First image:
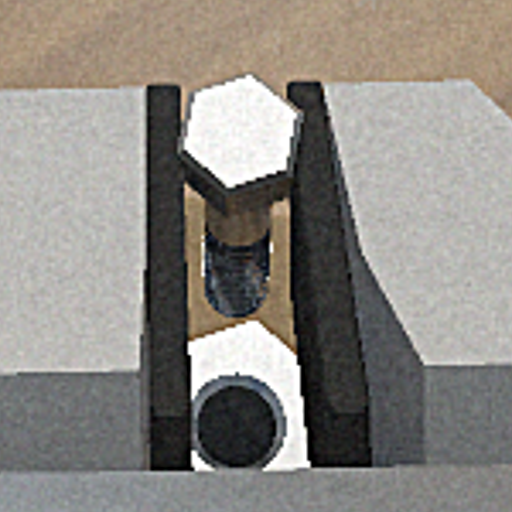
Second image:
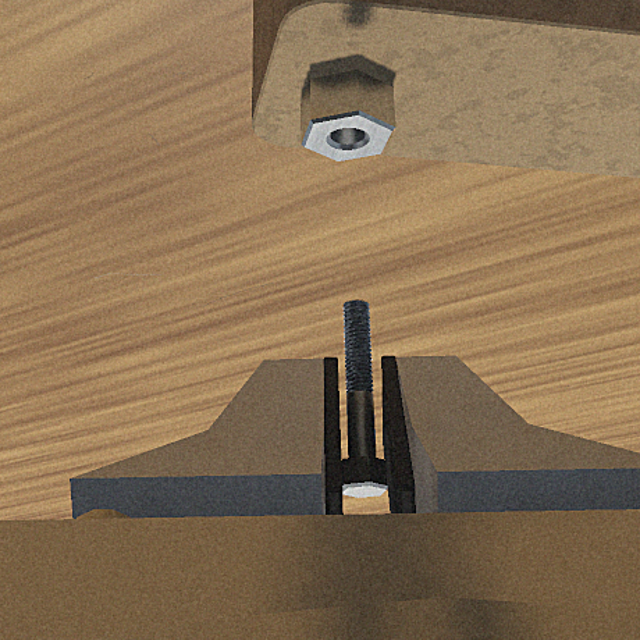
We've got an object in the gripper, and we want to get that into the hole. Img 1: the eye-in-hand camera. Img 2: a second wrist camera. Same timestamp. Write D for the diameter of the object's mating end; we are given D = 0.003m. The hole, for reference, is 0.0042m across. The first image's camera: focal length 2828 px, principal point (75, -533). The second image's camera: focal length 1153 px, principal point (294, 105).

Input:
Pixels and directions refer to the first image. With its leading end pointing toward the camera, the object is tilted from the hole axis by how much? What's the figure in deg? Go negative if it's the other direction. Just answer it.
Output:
0
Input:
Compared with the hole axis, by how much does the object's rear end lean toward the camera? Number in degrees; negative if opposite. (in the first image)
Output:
0
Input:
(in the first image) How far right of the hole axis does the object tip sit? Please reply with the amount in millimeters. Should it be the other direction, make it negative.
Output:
-0.2
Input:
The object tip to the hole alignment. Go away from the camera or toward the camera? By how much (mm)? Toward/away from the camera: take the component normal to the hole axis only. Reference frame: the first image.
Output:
toward, 0.5 mm
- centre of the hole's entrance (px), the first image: (236, 423)
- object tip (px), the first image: (236, 288)
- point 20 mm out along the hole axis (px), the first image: (240, 304)
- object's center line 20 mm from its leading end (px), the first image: (240, 132)
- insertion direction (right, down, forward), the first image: [0.04, 0.56, 0.83]
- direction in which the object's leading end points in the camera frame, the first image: [0.04, 0.55, 0.83]
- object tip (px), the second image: (356, 304)
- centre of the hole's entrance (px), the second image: (348, 139)
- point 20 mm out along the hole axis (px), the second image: (353, 294)
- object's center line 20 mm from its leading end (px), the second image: (363, 489)
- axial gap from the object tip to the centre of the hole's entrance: 20.9 mm
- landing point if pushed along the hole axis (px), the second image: (349, 141)
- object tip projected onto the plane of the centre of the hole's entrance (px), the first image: (232, 414)
